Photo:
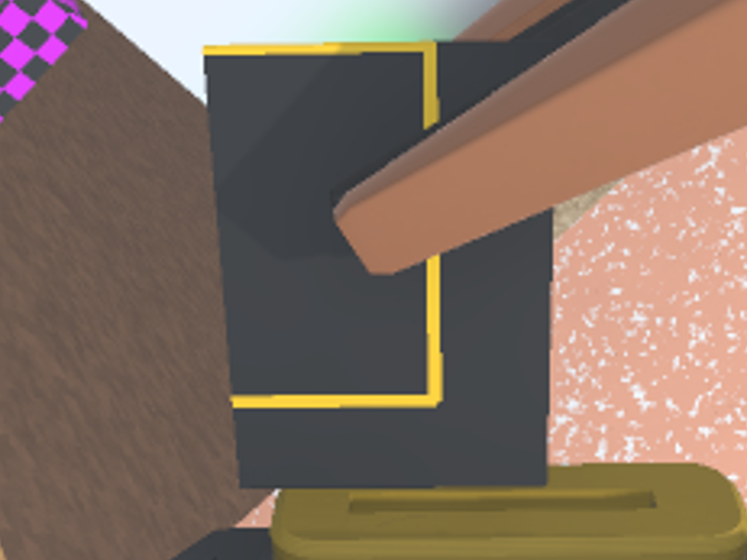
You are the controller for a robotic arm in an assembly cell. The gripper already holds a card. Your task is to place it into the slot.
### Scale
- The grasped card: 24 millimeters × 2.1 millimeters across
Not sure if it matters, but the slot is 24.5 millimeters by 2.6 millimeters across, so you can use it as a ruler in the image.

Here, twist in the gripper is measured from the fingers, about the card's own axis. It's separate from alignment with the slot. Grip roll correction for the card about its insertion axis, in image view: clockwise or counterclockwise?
counterclockwise
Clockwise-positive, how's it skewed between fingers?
+10°
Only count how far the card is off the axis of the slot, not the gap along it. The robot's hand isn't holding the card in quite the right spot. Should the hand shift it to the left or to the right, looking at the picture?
It should shift it to the right.
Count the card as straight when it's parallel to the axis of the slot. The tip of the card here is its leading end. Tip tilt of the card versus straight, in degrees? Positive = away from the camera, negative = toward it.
-16°
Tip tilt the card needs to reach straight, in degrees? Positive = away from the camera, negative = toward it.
+16°
